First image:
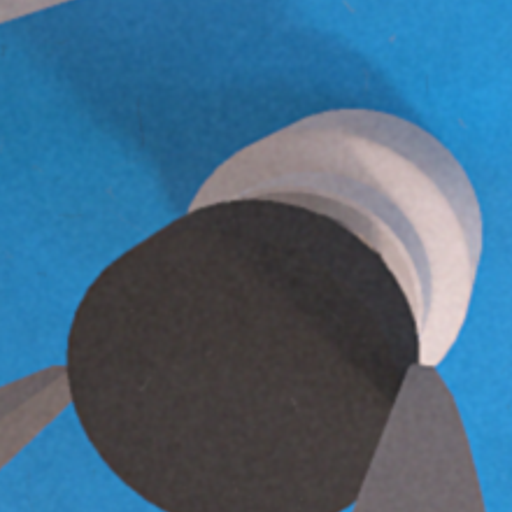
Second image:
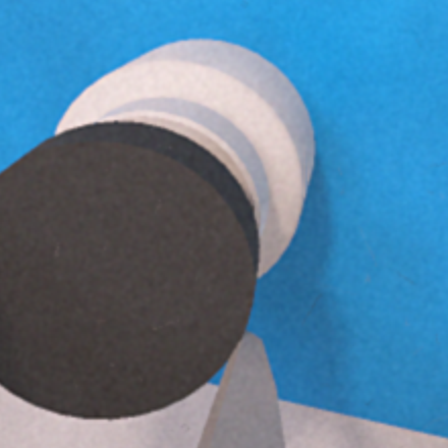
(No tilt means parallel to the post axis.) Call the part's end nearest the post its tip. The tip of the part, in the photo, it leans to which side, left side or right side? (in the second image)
left
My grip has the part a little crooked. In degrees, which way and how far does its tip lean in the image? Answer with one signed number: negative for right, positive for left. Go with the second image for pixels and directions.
5°
